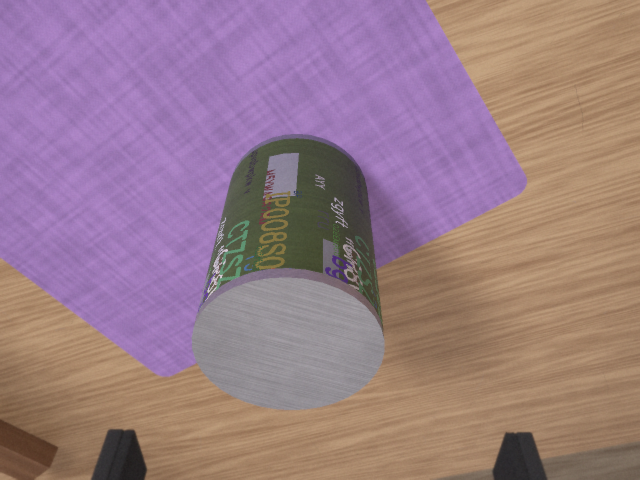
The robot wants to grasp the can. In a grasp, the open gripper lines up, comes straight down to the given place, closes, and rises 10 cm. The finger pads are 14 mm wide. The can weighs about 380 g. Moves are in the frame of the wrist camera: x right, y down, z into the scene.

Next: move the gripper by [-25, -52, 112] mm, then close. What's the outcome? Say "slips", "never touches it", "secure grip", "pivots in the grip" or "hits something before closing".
hits something before closing
